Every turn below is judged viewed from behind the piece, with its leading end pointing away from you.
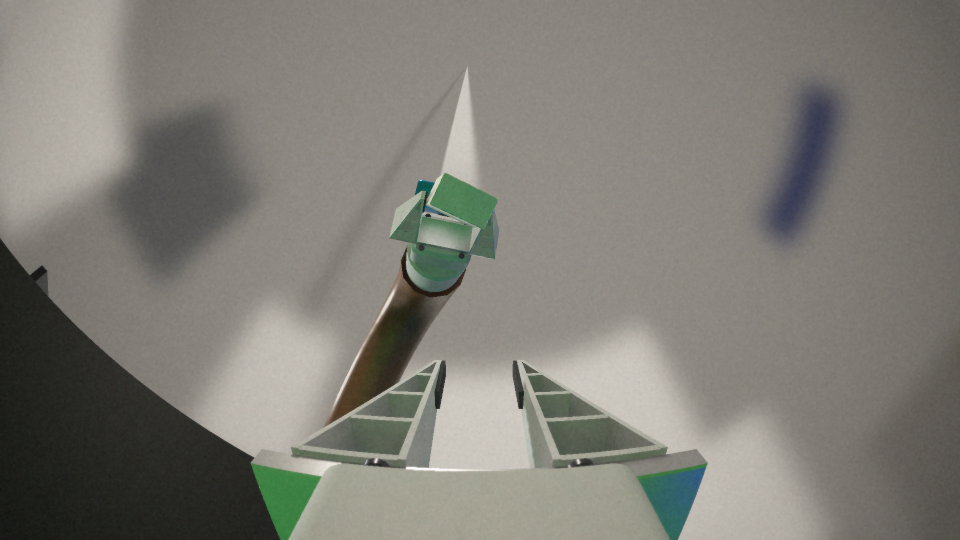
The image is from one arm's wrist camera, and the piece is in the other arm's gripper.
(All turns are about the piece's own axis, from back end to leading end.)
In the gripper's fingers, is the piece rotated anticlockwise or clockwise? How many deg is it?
Anticlockwise, 13 degrees
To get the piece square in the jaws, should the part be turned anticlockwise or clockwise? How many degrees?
Clockwise, 13 degrees
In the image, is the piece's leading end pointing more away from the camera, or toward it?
Toward
